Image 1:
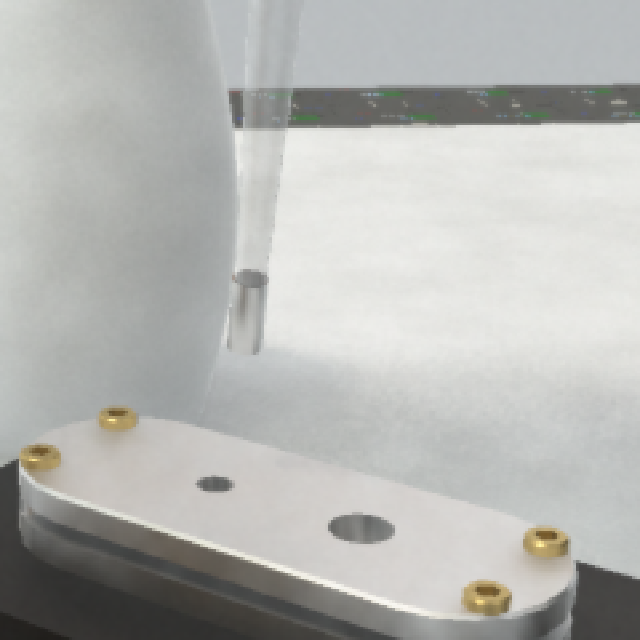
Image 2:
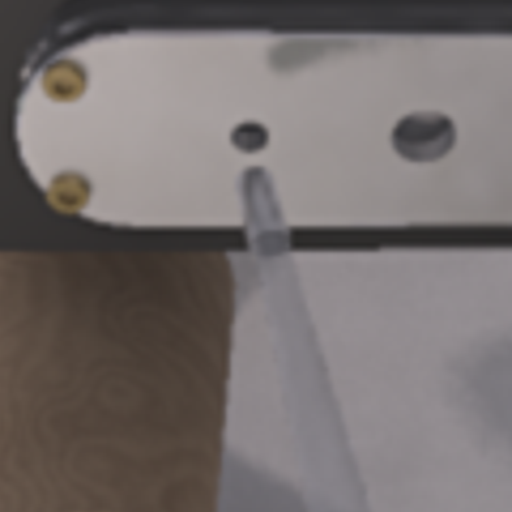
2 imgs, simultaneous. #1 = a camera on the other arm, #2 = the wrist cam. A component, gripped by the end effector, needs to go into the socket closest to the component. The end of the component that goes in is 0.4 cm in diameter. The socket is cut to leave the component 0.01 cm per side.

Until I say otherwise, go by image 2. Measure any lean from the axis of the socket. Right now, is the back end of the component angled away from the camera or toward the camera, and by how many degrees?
Away from the camera, 8 degrees
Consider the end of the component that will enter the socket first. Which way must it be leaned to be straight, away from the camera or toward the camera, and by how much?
Away from the camera, 8°
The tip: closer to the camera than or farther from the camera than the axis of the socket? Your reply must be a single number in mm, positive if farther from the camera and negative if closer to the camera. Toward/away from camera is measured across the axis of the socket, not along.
-5.7
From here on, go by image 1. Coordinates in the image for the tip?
(244, 346)
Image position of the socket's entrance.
(215, 484)
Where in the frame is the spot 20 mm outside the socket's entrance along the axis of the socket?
(219, 316)
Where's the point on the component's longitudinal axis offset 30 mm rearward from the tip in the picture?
(267, 94)
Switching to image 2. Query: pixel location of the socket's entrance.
(250, 137)
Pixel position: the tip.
(253, 179)
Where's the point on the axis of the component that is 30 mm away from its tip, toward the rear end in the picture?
(315, 420)
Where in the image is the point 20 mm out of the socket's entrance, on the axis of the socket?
(256, 257)
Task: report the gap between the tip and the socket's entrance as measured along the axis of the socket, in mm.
14.9 mm
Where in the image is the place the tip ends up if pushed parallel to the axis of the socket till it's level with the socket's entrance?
(248, 93)
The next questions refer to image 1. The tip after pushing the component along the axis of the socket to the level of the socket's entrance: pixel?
(240, 467)
